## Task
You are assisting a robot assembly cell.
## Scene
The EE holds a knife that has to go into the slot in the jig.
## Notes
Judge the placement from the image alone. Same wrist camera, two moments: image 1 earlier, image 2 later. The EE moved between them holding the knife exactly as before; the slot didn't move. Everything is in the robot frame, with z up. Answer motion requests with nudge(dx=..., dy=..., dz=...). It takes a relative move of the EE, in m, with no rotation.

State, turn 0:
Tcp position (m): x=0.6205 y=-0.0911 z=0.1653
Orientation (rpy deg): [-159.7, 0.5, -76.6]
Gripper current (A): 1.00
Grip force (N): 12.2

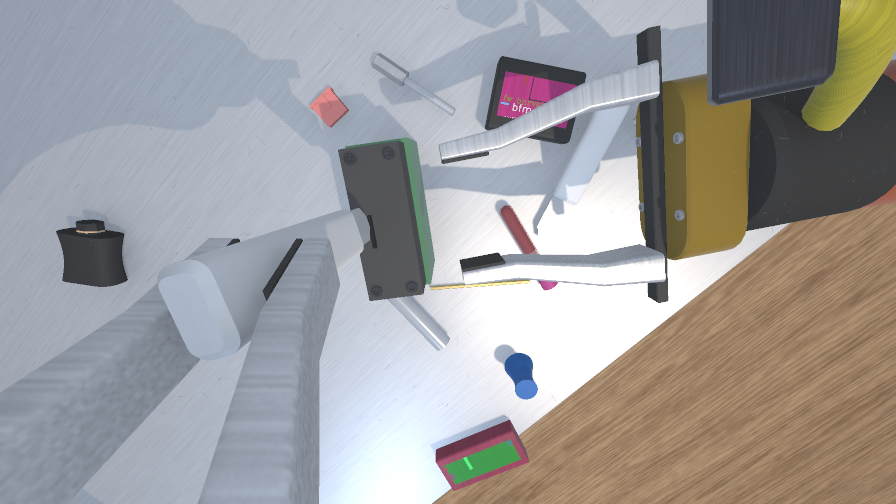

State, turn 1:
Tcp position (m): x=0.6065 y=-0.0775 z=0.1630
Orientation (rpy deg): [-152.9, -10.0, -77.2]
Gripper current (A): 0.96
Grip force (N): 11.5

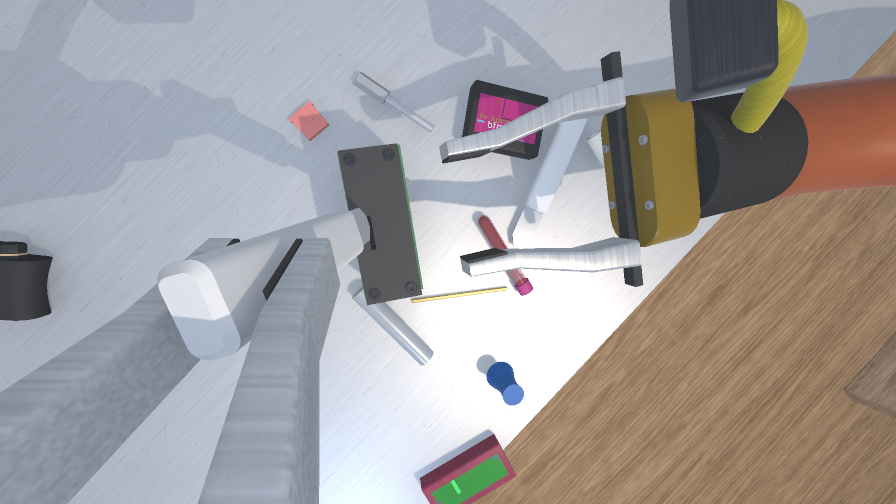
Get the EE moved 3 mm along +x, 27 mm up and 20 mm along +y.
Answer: nudge(dx=0.0030, dy=0.0200, dz=0.0270)
